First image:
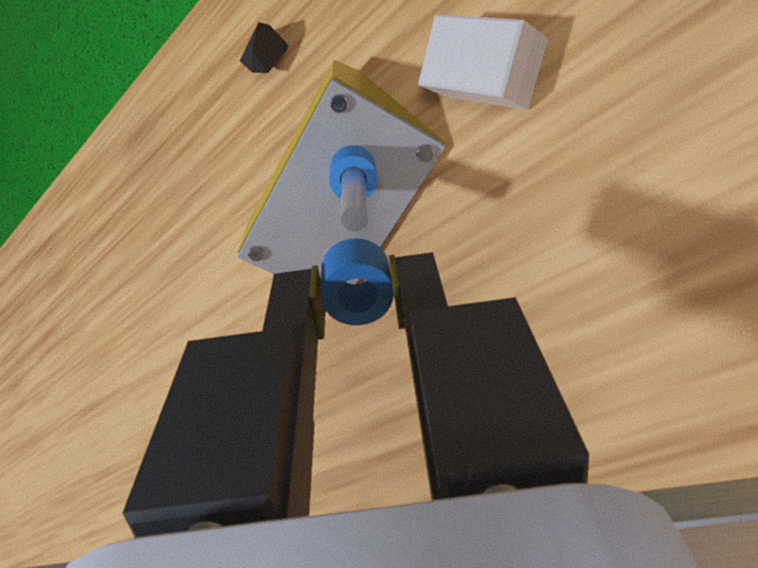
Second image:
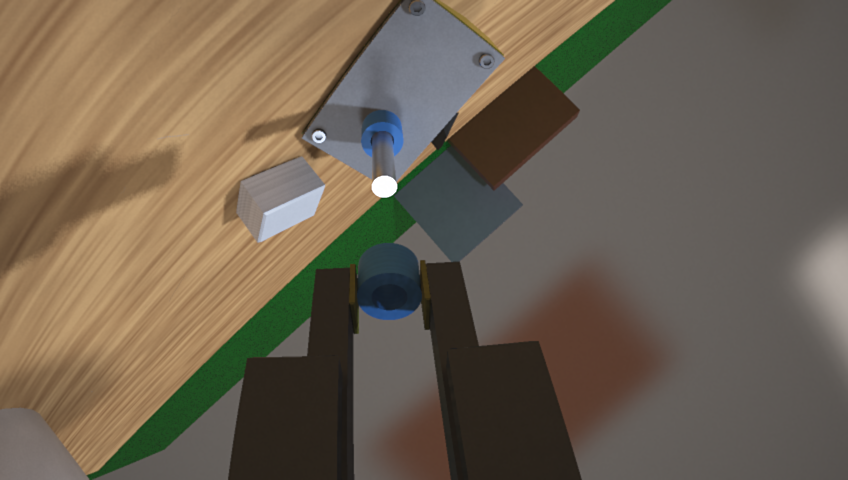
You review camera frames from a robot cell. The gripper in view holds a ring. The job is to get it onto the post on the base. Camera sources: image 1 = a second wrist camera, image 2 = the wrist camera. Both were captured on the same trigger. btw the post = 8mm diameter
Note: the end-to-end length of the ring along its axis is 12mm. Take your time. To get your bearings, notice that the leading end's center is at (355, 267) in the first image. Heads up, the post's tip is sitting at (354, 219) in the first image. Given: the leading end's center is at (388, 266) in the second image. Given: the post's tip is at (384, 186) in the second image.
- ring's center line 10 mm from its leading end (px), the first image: (357, 290)
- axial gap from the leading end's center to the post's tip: 35.6 mm
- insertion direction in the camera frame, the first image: [-0.04, -0.50, 0.86]
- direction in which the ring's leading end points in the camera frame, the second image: [-0.08, -0.59, 0.80]
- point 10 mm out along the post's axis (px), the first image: (355, 233)
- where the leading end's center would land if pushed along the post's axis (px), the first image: (353, 209)
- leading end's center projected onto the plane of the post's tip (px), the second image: (384, 194)
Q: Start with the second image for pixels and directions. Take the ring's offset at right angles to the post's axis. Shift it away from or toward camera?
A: Toward
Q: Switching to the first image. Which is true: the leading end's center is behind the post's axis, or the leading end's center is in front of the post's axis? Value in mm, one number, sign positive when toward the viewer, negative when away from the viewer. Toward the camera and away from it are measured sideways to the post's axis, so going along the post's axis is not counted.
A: 3.0
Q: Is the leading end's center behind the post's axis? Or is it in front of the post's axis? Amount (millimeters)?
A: in front, 3.0 mm
